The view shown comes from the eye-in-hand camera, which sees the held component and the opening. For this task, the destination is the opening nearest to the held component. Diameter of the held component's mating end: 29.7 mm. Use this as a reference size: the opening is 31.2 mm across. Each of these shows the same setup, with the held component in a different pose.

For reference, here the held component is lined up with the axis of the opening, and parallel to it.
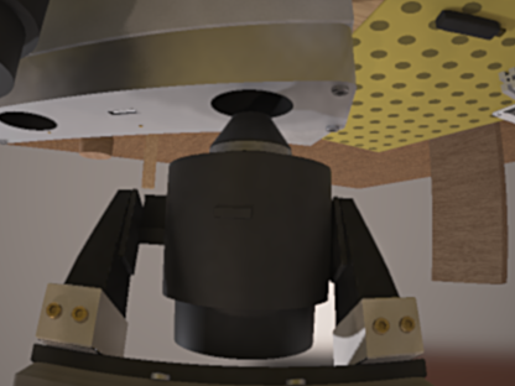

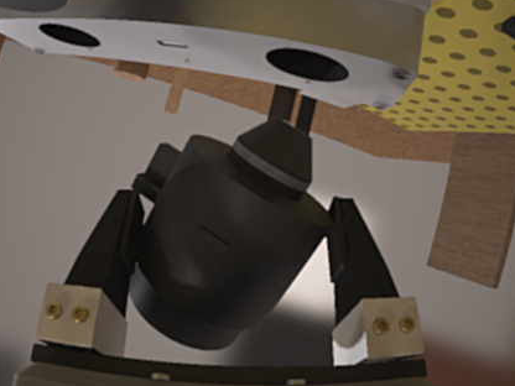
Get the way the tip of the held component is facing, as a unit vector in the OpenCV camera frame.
[0.49, -0.83, -0.26]

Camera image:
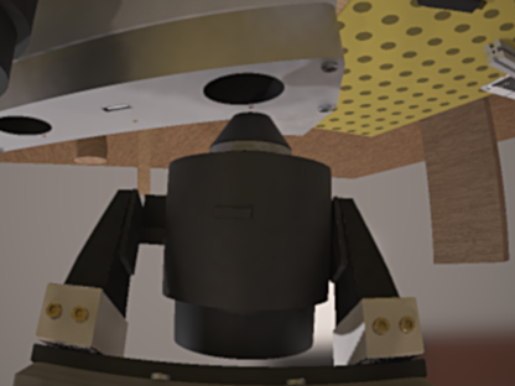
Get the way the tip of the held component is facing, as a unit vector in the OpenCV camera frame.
[0.04, -0.99, 0.14]

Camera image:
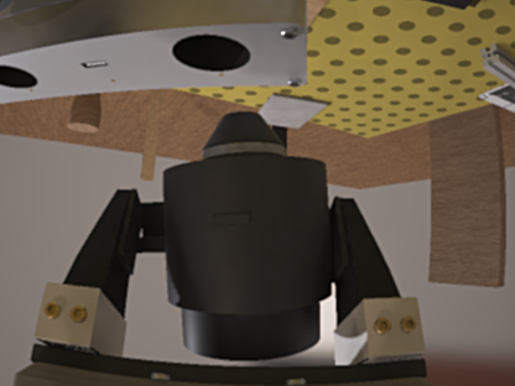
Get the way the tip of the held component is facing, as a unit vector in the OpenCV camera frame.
[-0.05, -0.99, 0.09]

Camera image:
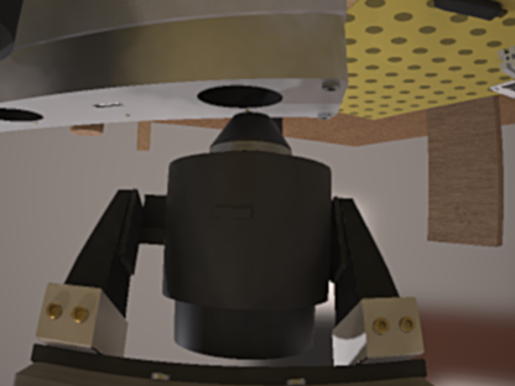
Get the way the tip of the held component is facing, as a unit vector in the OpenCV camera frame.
[0.04, -0.99, 0.14]
